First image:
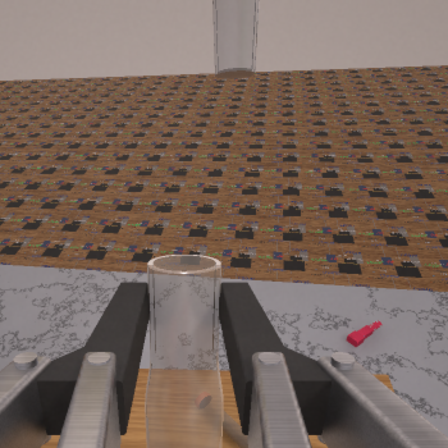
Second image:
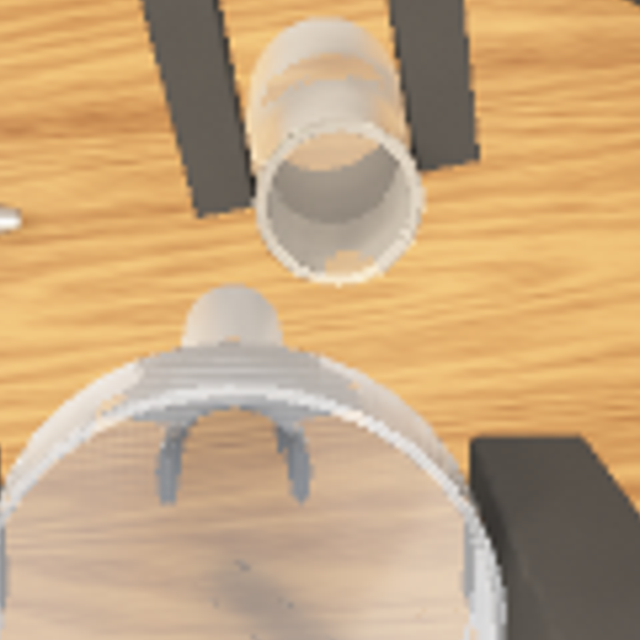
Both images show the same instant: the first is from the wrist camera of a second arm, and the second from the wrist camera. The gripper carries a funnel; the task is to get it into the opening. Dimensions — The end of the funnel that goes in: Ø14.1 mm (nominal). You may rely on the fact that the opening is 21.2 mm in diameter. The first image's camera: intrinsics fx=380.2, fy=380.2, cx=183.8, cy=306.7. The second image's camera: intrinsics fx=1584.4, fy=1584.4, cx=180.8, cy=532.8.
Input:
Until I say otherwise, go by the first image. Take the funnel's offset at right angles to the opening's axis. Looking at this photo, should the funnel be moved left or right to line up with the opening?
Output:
It should be moved left.
